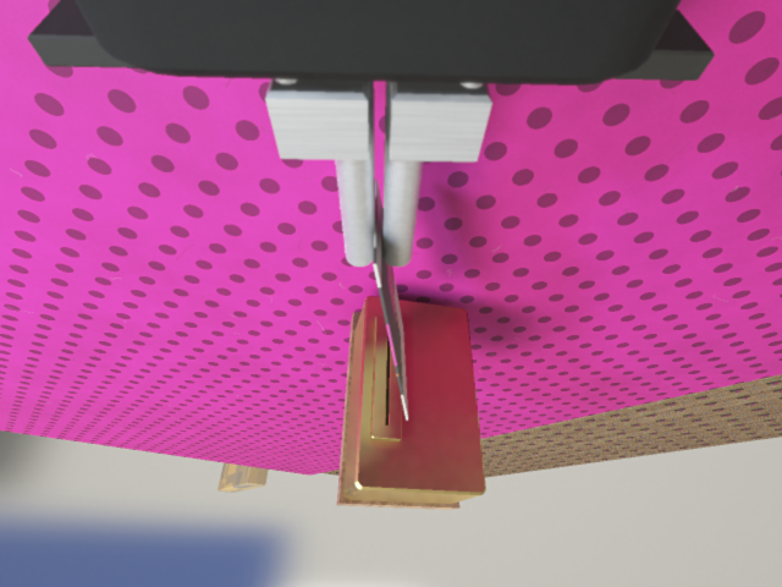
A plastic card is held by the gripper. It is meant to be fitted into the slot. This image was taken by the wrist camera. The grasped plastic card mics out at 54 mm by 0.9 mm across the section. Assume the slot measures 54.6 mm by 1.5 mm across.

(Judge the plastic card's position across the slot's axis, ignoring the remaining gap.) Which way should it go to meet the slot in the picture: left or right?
Left

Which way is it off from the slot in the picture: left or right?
Right

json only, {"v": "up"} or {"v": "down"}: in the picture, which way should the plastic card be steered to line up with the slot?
{"v": "up"}

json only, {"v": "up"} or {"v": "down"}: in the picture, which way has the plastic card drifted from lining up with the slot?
{"v": "down"}

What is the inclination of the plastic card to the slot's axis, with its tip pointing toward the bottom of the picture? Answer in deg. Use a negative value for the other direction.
14.7

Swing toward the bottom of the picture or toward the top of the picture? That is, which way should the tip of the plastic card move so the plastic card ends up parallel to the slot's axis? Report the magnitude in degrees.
14.7° up

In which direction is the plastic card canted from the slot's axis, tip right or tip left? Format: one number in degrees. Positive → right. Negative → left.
20.5

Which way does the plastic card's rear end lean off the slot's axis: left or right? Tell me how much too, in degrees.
20.5° left
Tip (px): [404, 369]
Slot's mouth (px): [388, 371]
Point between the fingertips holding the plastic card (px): [378, 244]
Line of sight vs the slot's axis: 25.3°
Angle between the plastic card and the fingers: 18.7°
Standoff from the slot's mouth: 18 mm
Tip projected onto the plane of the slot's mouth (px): [395, 382]
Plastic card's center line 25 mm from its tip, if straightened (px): [419, 347]
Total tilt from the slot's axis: 25.6°
